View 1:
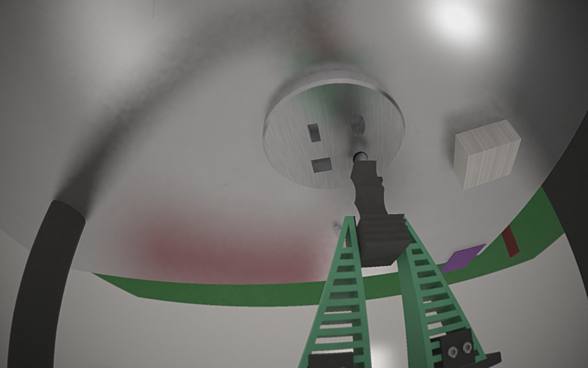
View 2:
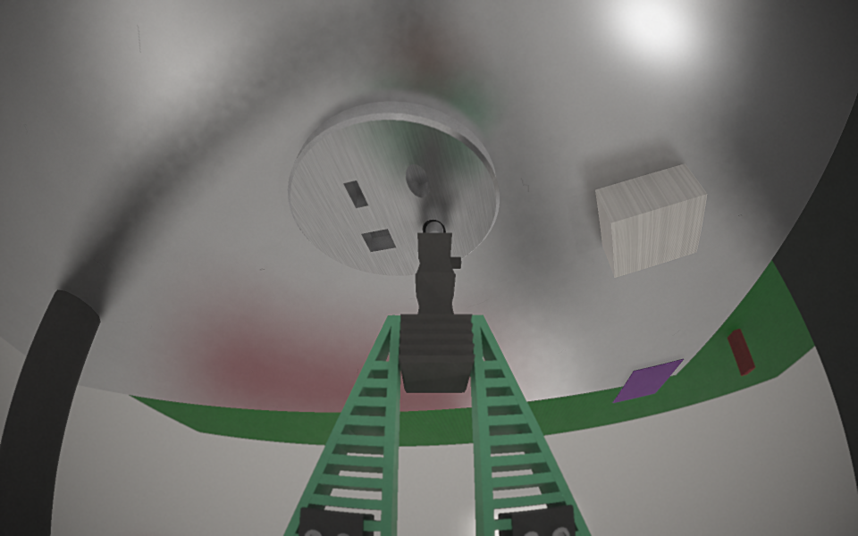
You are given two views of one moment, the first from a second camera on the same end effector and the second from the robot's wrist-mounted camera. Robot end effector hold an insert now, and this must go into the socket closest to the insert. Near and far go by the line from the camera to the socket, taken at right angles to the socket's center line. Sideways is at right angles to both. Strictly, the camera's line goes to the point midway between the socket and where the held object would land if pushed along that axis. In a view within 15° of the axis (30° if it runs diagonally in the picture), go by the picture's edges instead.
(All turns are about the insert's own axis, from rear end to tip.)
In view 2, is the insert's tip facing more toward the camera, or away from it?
Away
